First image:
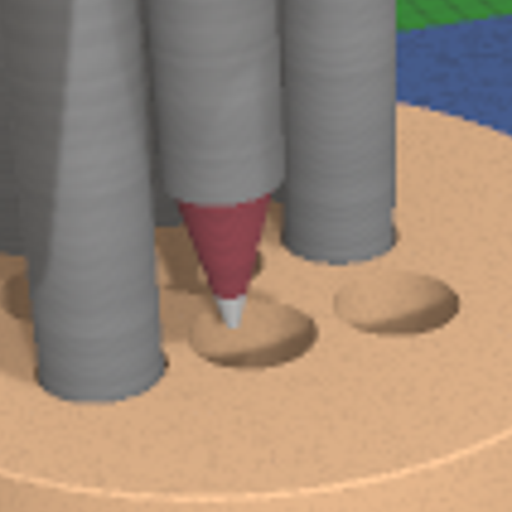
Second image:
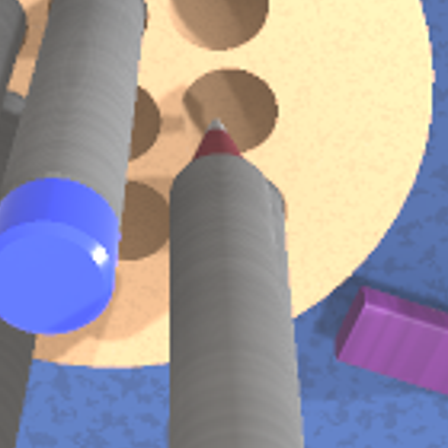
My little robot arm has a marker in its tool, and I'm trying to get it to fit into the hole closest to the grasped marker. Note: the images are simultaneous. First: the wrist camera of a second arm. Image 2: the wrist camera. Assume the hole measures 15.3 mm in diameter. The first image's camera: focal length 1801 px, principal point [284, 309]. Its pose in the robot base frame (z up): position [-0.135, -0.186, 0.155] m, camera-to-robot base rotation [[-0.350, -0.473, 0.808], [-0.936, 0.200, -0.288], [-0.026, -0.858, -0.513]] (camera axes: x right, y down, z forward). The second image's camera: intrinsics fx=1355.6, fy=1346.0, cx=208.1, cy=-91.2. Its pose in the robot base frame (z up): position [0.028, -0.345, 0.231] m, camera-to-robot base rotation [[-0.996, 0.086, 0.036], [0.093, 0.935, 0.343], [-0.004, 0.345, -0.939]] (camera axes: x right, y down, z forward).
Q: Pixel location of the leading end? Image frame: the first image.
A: [232, 326]

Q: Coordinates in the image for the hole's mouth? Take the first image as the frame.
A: [252, 333]

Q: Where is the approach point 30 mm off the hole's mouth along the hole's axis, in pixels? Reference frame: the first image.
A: [242, 98]

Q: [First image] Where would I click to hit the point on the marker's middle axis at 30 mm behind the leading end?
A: [216, 95]

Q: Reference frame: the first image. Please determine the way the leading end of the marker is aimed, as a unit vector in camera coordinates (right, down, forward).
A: [0.04, 0.84, 0.54]

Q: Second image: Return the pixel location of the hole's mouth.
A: [229, 111]

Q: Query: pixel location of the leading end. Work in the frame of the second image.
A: [215, 123]

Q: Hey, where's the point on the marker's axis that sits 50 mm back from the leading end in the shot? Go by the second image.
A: [227, 334]

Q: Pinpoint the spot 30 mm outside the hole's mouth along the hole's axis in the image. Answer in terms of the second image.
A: [231, 219]

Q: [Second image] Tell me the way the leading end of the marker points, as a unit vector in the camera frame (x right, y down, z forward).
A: [-0.02, -0.37, 0.93]

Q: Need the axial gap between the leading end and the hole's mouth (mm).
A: 0 mm

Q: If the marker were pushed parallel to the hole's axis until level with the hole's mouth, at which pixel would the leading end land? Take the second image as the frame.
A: [215, 122]

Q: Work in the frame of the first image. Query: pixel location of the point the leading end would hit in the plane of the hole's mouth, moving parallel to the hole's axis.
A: [232, 327]

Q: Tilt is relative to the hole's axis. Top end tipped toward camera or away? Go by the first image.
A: toward

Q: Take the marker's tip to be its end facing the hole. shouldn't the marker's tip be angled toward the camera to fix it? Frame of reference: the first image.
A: yes

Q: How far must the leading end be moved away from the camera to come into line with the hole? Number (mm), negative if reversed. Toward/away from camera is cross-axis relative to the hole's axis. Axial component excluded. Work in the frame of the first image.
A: -2

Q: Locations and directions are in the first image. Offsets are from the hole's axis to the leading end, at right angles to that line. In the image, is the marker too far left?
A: Yes

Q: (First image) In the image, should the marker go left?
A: No

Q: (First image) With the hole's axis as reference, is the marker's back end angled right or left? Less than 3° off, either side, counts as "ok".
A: ok

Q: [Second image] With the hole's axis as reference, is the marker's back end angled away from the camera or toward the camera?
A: away
